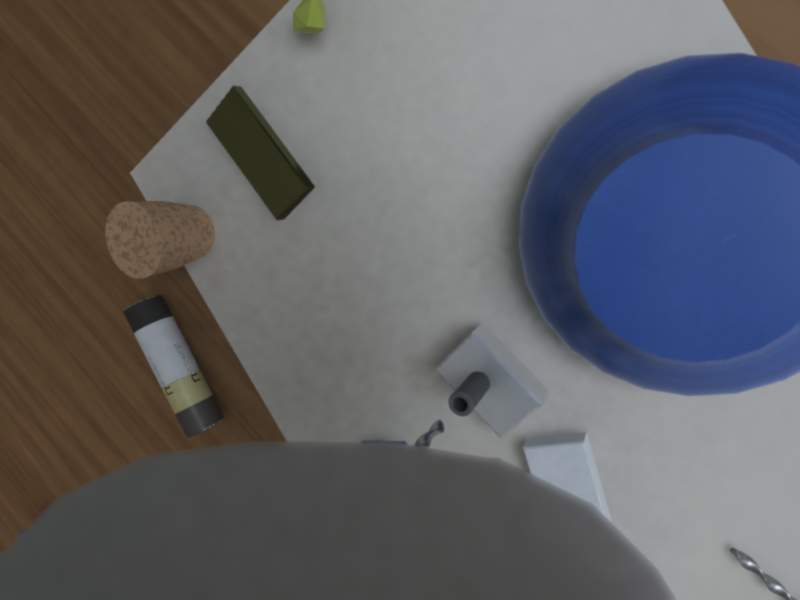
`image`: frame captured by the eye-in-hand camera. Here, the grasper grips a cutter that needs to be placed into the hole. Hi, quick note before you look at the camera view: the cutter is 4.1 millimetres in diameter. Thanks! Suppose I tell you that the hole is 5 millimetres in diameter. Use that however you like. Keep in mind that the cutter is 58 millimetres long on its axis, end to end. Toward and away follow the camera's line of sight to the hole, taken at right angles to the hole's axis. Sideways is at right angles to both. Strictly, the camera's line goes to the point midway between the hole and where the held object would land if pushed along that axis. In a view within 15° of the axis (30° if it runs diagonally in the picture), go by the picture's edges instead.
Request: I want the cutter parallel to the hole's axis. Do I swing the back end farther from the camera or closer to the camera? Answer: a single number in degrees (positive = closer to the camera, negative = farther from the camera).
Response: 2
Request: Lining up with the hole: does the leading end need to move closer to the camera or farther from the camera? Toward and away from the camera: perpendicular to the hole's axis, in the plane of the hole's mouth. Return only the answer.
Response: closer
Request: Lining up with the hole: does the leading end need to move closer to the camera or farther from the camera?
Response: closer
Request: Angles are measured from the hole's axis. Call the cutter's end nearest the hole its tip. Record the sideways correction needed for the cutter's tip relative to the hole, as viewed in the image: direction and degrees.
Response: Left, 3°
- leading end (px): (441,425)
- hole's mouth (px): (460,404)
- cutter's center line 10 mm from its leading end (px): (427,439)
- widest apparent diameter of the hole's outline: 16 px
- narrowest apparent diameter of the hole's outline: 14 px
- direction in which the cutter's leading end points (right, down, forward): [0.47, -0.21, 0.86]
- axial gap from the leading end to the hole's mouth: 5.9 mm
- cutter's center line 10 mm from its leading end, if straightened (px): (429,439)
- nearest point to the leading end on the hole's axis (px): (454,412)
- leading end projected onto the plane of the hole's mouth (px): (447,417)
